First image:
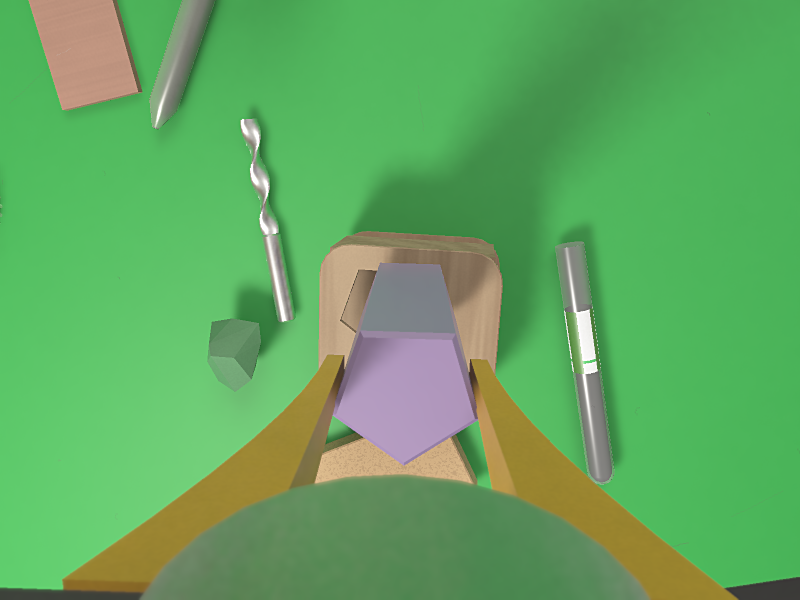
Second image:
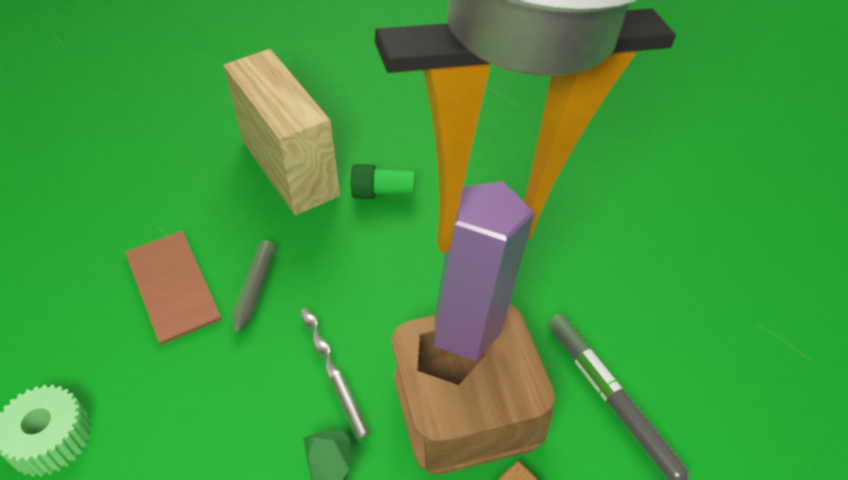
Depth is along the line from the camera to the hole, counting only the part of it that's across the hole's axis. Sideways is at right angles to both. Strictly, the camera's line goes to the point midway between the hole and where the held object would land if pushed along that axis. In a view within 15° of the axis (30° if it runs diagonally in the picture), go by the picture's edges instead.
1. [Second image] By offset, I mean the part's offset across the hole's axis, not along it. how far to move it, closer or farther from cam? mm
closer, 8.1 mm
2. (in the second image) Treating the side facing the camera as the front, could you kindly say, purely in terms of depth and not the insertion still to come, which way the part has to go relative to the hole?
Toward the front
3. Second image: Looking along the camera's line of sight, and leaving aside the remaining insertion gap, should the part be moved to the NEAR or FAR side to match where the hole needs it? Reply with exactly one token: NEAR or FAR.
NEAR
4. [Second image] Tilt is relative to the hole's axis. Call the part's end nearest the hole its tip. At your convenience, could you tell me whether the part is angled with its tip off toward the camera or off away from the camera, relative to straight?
Toward
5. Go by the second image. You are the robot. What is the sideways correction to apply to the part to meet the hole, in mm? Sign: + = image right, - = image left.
-7.2 mm
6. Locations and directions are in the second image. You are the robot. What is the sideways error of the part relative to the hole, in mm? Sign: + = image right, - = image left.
+7.2 mm
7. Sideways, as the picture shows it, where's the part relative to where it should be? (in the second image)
Too far right
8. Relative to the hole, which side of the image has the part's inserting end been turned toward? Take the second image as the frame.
Left
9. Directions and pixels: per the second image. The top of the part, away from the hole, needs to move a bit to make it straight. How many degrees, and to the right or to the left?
5° to the left
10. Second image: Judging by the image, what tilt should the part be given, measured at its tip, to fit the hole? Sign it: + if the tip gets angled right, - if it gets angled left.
5°
